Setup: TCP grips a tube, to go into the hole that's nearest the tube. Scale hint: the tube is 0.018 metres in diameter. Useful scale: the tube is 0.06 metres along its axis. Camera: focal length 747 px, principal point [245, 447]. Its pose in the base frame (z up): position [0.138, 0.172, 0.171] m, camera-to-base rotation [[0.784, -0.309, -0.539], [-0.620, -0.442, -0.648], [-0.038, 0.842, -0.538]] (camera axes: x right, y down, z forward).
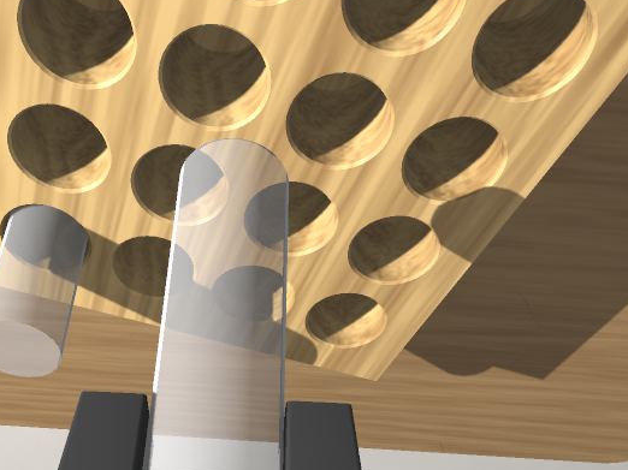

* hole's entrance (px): [214, 81]
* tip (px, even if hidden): [234, 180]
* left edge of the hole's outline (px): [161, 74]
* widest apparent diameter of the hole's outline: 107 px
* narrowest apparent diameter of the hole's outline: 99 px
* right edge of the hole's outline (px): [267, 87]
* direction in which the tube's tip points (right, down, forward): [0.04, -0.87, 0.50]
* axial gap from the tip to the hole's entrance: 27.9 mm
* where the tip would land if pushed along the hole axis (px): [241, 82]
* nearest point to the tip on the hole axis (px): [204, 178]
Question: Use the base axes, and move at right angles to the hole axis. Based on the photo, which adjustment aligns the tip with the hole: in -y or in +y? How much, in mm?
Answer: 3.3 mm +y
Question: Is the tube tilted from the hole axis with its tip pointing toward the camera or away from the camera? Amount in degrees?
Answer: 3° toward
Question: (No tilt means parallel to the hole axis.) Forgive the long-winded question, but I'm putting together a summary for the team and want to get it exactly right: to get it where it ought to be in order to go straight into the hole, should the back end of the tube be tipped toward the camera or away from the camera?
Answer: Toward
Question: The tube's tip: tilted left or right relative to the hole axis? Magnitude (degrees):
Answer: 0°
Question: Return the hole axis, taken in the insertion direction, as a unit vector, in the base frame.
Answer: [0.00, 0.00, -1.00]
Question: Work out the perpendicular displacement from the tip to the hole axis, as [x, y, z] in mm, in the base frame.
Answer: [-3.7, 3.3, 0.0]
